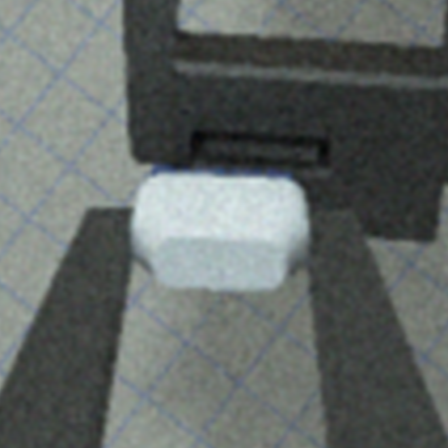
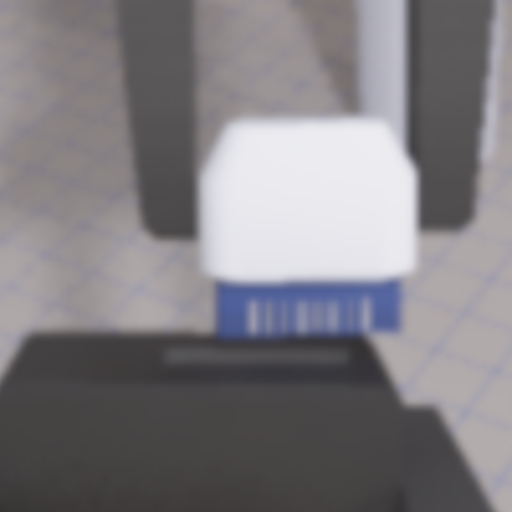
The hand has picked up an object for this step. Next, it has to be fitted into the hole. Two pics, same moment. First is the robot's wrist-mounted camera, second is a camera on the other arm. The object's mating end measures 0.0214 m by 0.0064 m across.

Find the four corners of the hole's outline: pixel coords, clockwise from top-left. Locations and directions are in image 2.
[164, 348], [352, 350], [359, 364], [162, 362]
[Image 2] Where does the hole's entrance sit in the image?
[259, 356]
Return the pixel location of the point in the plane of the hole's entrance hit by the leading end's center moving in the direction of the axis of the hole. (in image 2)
[306, 346]
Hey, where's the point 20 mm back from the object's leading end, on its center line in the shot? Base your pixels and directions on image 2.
[305, 158]
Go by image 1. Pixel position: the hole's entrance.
[261, 153]
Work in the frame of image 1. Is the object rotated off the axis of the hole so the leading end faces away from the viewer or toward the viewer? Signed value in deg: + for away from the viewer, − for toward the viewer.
2
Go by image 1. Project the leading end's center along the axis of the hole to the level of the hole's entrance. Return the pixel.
[222, 182]
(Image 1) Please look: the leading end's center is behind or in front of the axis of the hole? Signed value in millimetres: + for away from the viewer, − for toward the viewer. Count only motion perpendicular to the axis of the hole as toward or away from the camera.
5
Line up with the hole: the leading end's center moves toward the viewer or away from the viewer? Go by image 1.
Toward
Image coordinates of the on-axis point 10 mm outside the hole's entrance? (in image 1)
[260, 182]
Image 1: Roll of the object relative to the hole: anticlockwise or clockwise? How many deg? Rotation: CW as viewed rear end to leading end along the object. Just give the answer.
Anticlockwise, 1°
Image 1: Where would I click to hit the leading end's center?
[221, 188]
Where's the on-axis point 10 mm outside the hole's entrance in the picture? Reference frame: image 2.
[260, 269]
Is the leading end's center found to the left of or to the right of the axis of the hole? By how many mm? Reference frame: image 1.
Left, 6 mm
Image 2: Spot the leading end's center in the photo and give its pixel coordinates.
[307, 328]
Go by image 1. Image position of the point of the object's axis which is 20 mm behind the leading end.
[219, 249]
